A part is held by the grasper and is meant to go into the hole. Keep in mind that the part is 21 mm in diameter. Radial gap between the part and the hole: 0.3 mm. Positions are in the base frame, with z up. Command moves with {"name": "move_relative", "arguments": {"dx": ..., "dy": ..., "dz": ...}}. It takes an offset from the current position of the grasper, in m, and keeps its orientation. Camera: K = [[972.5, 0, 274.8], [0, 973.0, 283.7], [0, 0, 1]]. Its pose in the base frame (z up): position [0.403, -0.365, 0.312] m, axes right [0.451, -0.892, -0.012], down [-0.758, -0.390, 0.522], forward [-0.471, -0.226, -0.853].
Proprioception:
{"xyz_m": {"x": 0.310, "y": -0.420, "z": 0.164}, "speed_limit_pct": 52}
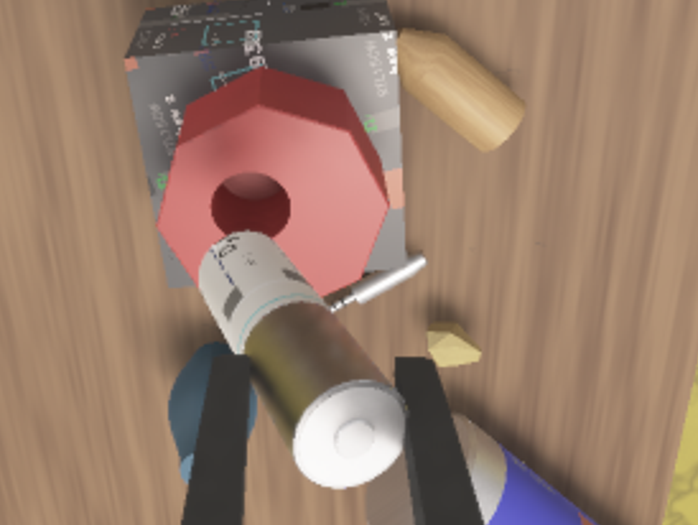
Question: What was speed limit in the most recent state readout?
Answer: 52%
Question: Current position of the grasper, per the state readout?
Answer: {"x": 0.310, "y": -0.420, "z": 0.164}
